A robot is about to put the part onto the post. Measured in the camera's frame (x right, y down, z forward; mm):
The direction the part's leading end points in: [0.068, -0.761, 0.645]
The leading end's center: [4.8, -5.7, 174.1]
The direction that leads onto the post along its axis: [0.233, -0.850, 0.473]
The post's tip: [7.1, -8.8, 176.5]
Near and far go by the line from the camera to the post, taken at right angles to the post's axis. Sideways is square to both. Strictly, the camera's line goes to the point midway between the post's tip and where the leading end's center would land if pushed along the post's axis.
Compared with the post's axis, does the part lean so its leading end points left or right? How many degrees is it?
left, 8 degrees
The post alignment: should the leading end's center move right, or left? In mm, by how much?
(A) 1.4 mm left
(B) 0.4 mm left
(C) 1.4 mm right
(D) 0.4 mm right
C
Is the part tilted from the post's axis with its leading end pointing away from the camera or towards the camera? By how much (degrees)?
away, 12 degrees
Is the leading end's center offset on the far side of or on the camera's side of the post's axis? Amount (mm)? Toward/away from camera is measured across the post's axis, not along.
camera's side, 0.5 mm
